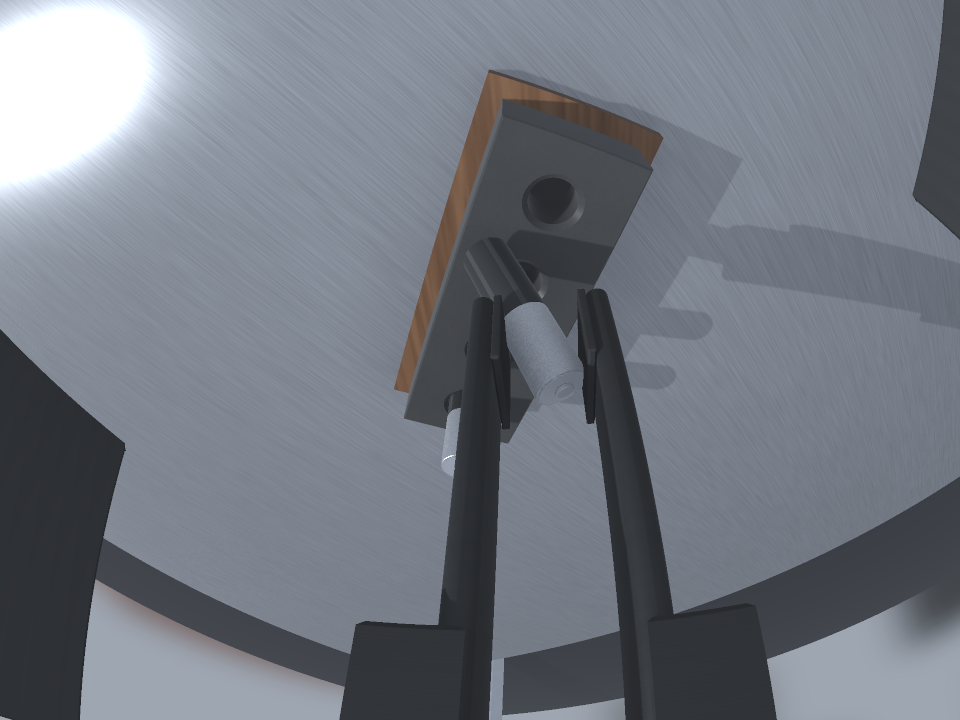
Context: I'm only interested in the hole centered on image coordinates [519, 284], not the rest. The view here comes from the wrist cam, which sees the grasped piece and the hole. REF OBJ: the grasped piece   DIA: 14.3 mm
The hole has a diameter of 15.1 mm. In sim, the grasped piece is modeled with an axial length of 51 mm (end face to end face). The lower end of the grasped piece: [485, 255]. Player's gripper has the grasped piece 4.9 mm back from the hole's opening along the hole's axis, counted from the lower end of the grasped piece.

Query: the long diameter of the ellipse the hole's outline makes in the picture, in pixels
47 px
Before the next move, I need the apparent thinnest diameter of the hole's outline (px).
39 px
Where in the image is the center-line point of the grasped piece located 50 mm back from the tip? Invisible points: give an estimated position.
[563, 388]
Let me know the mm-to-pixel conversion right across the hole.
3.1
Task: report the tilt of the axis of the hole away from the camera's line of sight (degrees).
33 degrees
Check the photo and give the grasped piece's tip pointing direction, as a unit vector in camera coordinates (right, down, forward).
[-0.37, -0.75, 0.55]
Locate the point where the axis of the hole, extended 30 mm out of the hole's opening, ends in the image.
[520, 344]
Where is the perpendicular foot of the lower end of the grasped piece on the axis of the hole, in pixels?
[519, 292]
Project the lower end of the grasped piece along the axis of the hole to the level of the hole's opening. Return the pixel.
[486, 247]
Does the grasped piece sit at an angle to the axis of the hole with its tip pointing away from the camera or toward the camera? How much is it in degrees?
toward, 14 degrees
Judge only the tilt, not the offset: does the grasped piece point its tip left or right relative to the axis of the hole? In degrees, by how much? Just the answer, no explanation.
left, 24 degrees
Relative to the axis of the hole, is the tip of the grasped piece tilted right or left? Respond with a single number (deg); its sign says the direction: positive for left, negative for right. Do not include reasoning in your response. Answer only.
24
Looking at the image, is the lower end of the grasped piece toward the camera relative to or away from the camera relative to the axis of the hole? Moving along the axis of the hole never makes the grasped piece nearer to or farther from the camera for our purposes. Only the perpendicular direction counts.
toward
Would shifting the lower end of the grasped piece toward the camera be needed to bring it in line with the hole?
no
